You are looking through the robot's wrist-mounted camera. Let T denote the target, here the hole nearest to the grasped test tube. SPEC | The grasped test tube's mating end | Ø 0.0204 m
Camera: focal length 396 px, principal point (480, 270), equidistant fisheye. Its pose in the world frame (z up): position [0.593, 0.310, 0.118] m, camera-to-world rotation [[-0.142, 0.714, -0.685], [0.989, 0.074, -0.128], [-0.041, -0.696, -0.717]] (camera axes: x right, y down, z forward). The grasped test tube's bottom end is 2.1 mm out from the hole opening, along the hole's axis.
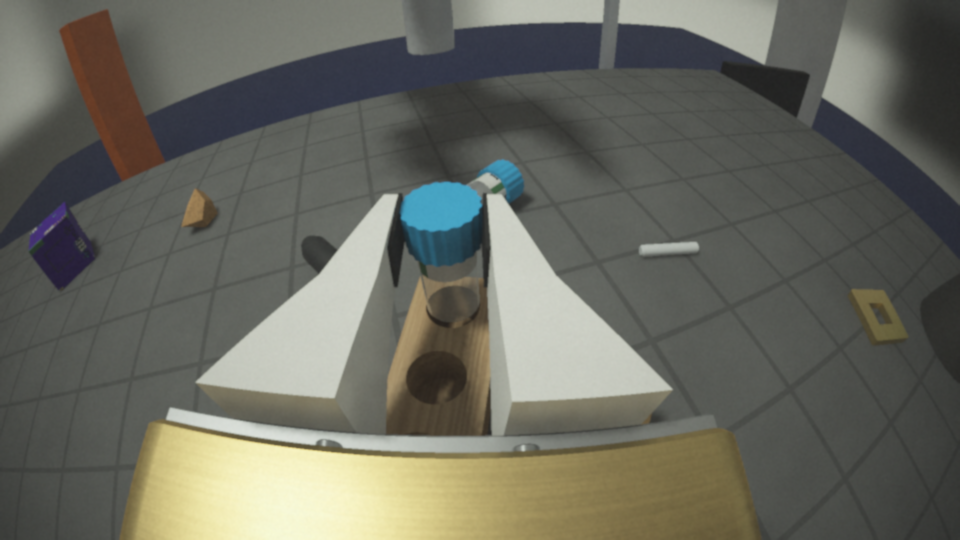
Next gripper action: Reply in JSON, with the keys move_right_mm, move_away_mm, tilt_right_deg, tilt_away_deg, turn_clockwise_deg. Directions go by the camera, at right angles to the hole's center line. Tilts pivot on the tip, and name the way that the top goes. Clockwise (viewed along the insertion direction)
{"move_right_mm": -0.3, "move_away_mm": 0.1, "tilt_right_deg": 0, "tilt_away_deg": 0, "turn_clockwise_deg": 0}

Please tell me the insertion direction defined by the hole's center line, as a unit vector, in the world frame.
[0.00, 0.00, -1.00]

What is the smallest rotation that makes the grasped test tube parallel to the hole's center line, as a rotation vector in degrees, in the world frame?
[0, 0, 0]

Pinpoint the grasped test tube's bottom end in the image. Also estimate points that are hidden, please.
(453, 302)

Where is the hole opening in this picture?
(452, 305)

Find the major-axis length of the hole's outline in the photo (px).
54

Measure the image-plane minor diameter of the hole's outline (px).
42

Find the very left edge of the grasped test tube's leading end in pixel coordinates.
(429, 305)

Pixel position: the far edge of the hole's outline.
(450, 285)

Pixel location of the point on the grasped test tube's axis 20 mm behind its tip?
(448, 266)

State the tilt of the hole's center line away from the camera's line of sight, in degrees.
39

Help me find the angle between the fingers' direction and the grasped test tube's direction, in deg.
91

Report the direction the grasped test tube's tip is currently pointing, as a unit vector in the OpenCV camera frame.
[0.04, 0.70, 0.71]

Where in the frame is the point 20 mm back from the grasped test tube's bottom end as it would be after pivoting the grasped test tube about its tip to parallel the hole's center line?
(448, 266)

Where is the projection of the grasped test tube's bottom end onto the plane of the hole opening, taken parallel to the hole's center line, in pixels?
(453, 306)
